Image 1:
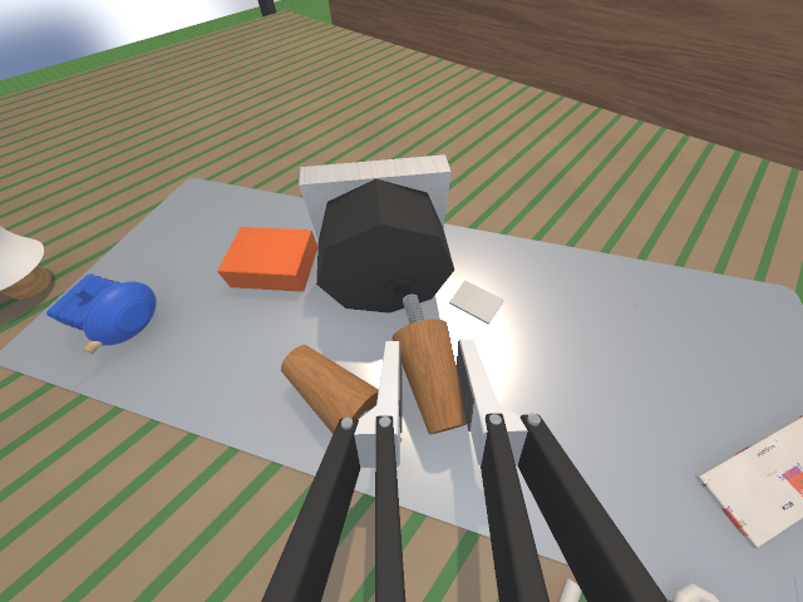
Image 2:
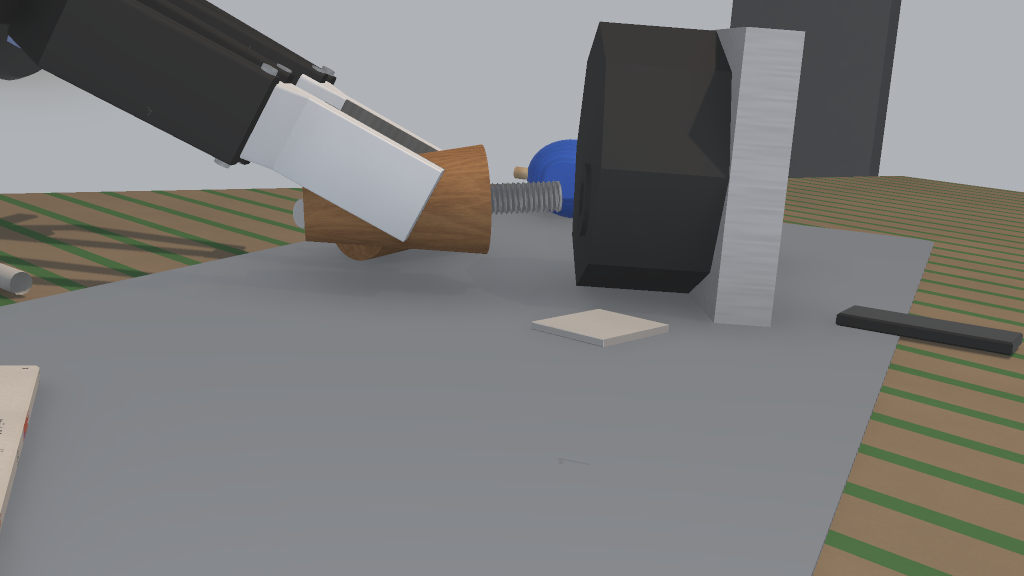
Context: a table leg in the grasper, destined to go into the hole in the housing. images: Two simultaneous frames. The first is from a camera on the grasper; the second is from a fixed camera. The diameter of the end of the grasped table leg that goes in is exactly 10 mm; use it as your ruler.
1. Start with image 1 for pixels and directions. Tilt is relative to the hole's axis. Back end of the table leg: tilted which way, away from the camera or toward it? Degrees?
Away from the camera, 6°

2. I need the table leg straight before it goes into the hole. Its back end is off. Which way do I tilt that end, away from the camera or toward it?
Toward the camera.

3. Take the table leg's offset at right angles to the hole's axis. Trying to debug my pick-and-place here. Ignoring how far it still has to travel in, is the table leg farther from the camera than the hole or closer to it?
Closer

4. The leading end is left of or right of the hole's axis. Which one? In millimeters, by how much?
right, 3.8 mm

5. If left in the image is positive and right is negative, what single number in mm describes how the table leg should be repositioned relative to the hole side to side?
+3.8 mm

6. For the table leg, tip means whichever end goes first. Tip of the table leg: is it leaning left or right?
Left.

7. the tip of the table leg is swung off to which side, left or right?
left
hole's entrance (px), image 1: (402,290)
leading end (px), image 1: (409,298)
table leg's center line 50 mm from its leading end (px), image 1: (432,375)
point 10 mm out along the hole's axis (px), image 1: (404,303)
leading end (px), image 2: (559,196)
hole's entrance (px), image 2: (581,199)
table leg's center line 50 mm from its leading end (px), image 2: (398,202)
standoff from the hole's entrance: 7.3 mm
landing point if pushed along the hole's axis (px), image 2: (582,197)
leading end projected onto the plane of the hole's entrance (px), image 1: (408,288)

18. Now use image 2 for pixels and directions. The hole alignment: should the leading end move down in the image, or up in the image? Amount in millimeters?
down, 0.5 mm

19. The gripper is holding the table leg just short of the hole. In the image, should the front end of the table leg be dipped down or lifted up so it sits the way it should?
down

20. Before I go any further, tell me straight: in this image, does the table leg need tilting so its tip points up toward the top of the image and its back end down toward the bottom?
No
